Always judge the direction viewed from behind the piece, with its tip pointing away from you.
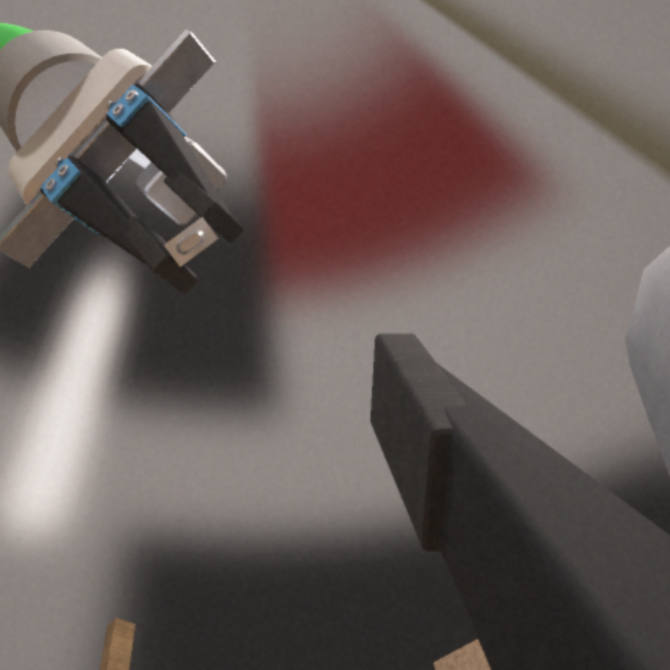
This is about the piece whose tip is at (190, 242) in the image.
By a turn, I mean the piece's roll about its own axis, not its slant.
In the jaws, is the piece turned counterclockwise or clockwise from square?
Counterclockwise
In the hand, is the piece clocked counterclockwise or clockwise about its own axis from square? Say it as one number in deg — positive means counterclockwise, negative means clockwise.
+11
